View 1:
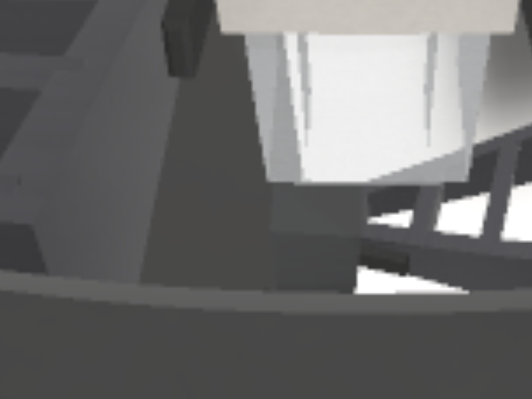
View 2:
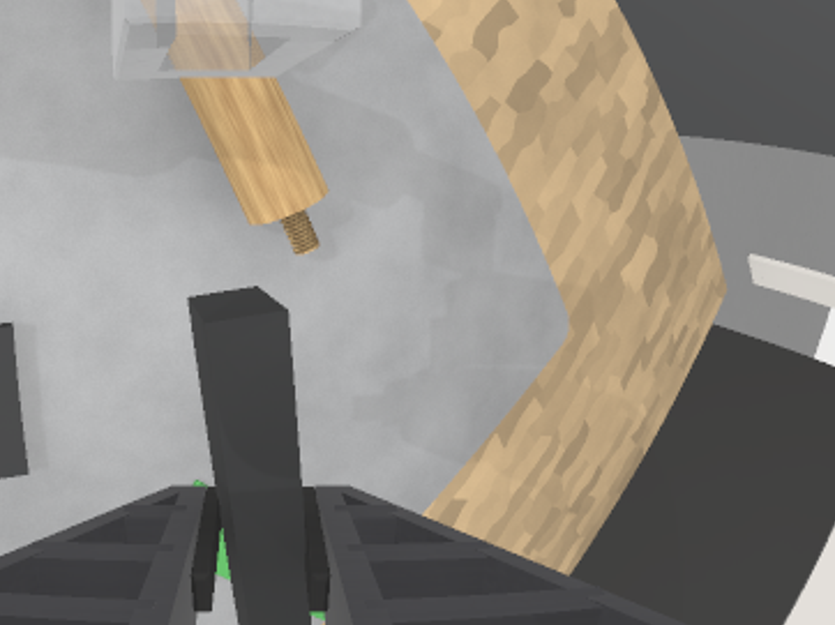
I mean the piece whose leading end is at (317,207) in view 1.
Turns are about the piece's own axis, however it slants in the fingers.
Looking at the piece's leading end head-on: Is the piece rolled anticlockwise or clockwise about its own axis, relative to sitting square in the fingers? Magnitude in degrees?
Anticlockwise, 15 degrees

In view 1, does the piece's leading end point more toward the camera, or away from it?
Toward

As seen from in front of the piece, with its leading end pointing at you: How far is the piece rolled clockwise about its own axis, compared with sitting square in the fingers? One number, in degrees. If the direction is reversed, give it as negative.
-15

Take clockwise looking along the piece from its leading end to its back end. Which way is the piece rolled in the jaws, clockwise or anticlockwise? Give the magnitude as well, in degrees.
Anticlockwise, 15 degrees

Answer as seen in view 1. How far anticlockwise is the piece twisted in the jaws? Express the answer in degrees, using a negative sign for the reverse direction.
15
